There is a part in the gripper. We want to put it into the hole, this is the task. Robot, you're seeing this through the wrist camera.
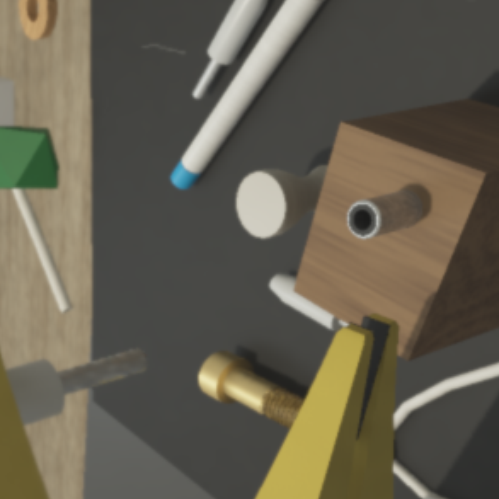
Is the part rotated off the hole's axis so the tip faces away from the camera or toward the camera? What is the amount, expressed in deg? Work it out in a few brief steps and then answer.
If it were straight, the part would be seen about 58° from end-on
It's seen about 58° from end-on
Its rear end leans 58 - 58 = 0°
Final answer: 0°

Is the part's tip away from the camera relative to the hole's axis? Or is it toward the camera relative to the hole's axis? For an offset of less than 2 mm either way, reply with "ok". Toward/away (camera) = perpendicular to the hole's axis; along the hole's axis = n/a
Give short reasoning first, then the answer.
Tip at (142, 359), hole at (362, 219)
Gap along the axis ≈ 65.9 mm
Pushed straight in, it lands at (411, 276)
Its miss has a component of 31.2 px toward the camera
Scale that way ≈ 4.3 px/mm
Offset = 31.2 / 4.3 = 7.3 mm
Final answer: Toward
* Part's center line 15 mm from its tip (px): (66, 382)
